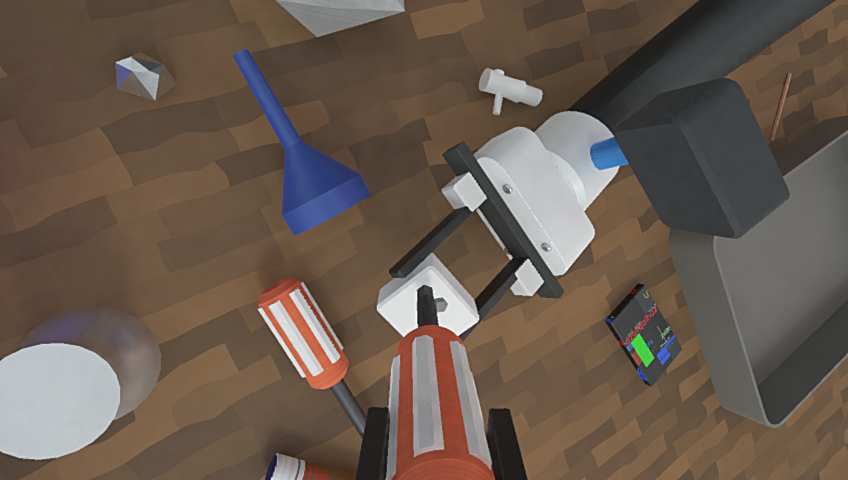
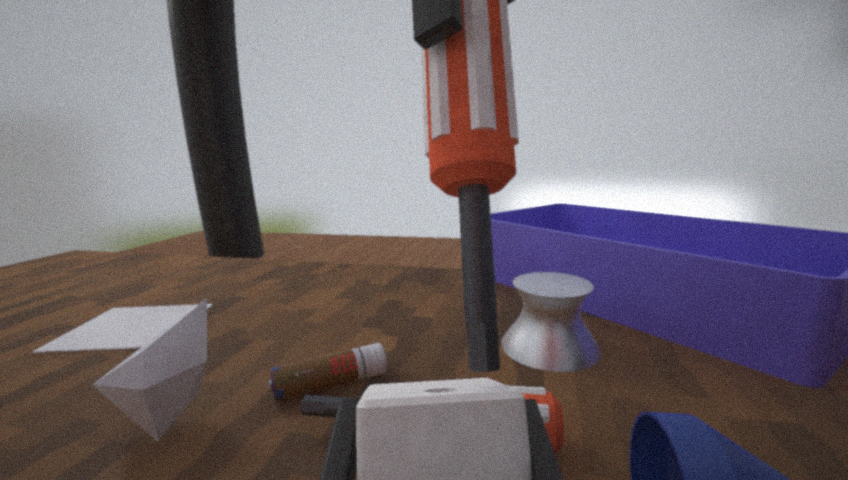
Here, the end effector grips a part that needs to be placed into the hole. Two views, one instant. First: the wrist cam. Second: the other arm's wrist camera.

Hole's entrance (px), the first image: (439, 305)
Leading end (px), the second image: (484, 370)

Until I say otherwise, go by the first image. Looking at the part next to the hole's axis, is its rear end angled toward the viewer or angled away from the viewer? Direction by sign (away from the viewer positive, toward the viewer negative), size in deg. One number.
-2
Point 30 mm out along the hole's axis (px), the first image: (443, 347)

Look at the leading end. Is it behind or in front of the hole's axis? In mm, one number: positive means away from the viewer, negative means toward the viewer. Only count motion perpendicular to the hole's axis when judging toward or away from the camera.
-8.1

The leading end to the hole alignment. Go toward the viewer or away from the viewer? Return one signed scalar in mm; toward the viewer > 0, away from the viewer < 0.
-8.1

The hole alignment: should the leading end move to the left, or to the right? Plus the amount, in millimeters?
5.2 mm right

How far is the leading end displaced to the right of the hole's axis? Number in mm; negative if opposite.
-5.2
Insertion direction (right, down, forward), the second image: [0.05, 0.97, -0.24]

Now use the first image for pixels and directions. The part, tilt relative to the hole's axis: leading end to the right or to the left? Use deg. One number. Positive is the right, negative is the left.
-1
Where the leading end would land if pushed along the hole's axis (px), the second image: (485, 387)
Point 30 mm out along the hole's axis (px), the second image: (432, 252)
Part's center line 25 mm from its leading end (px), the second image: (477, 255)
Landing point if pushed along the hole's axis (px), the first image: (425, 288)
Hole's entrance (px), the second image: (440, 390)
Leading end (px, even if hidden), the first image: (425, 292)

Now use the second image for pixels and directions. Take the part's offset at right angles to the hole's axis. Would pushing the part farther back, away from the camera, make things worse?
Yes

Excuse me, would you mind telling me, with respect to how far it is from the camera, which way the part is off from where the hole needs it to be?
Too far from the camera

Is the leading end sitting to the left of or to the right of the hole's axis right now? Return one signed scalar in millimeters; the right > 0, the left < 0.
9.6

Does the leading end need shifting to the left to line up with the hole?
Yes
